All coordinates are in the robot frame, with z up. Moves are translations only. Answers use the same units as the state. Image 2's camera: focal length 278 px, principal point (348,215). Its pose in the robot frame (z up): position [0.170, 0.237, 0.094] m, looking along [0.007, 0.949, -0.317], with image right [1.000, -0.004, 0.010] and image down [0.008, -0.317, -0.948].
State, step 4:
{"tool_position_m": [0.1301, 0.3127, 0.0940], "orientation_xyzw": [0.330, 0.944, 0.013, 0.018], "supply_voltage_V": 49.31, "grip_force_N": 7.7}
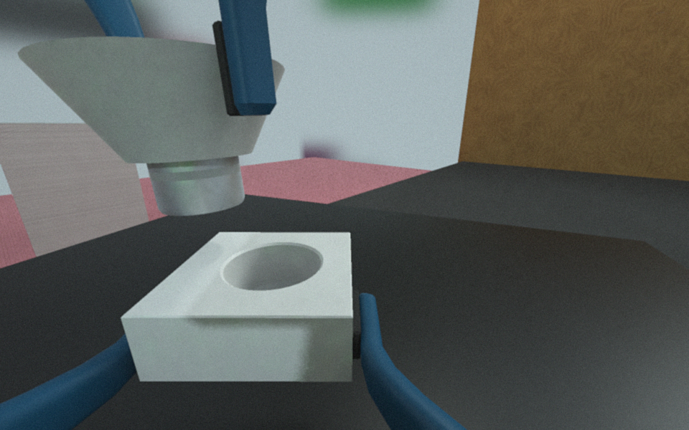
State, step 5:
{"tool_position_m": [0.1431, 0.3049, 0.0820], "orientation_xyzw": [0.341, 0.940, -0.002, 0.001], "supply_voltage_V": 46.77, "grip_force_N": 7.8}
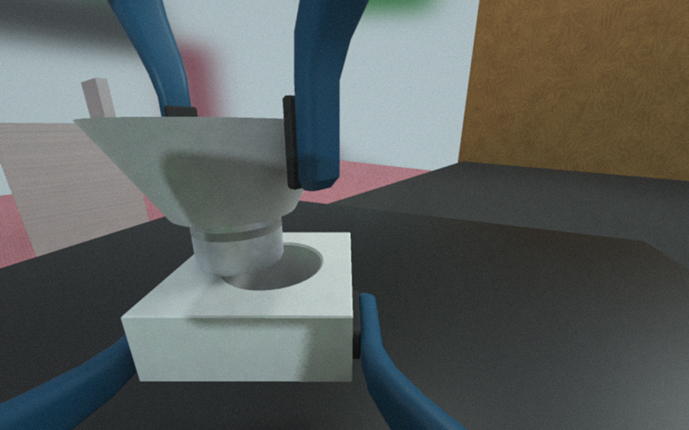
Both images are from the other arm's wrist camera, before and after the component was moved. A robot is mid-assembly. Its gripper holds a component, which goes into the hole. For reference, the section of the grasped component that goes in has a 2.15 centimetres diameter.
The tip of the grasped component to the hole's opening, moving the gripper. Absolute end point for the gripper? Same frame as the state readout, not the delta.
[0.1517, 0.3034, 0.0815]
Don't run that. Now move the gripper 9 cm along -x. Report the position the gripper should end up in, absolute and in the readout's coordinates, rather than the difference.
[0.0531, 0.3049, 0.0820]
